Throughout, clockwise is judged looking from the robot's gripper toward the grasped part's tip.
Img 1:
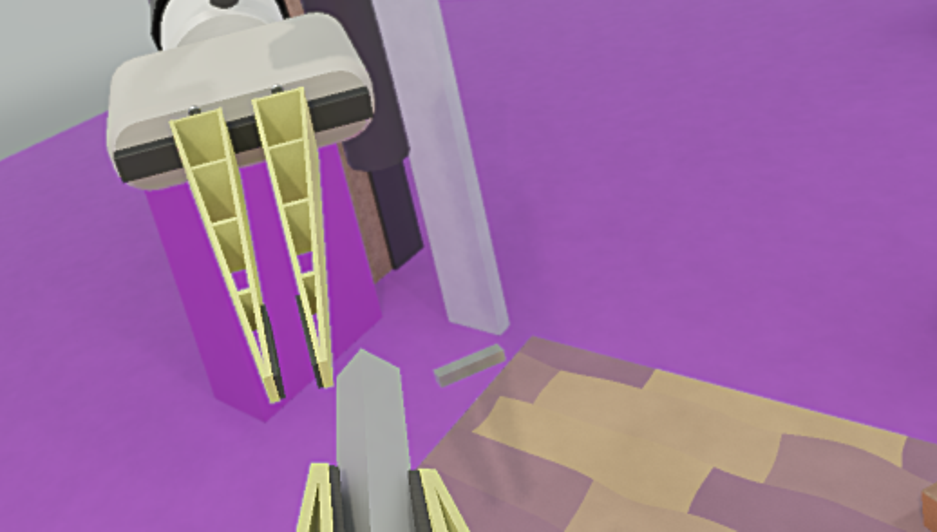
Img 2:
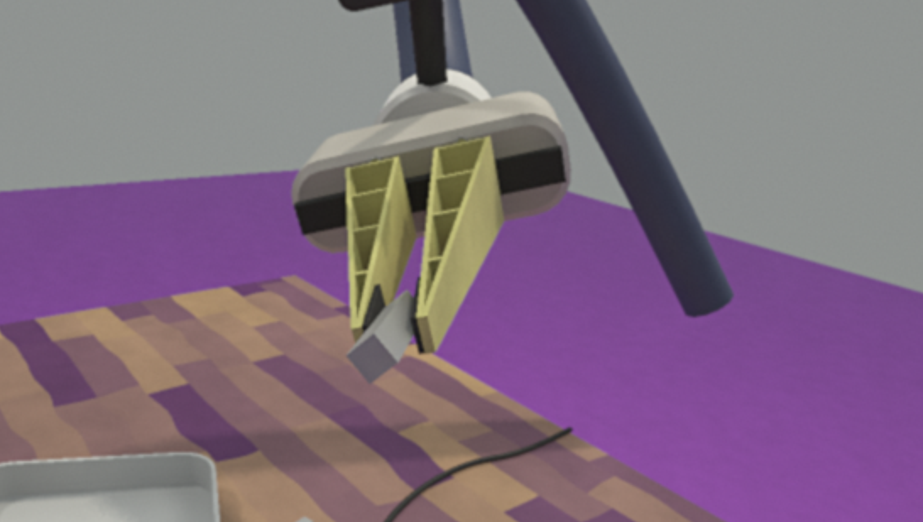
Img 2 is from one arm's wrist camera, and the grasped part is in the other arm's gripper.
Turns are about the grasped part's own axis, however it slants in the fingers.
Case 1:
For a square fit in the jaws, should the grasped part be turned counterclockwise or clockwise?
counterclockwise
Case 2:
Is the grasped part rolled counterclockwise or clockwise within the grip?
clockwise
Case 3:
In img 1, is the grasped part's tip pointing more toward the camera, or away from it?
away
